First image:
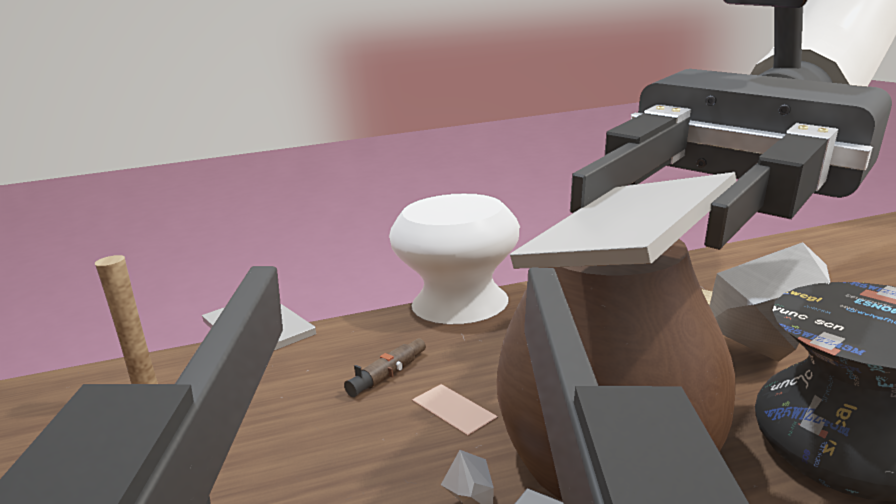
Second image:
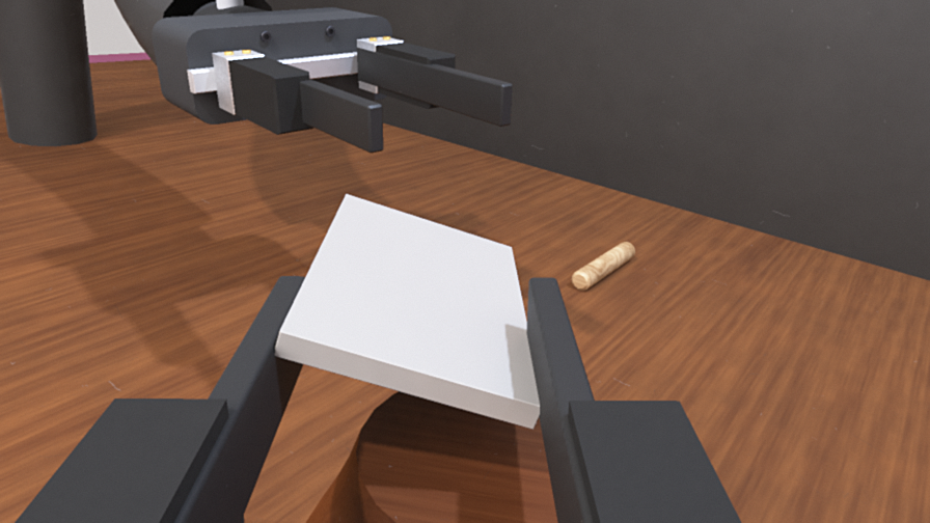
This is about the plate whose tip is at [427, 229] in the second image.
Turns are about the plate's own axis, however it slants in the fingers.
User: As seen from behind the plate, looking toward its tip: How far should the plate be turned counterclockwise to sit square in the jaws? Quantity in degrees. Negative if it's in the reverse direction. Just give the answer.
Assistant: +19
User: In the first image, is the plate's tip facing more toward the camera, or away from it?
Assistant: toward
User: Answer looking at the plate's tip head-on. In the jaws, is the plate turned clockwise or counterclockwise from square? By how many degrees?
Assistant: 19° counterclockwise
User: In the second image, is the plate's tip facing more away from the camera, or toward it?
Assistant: away
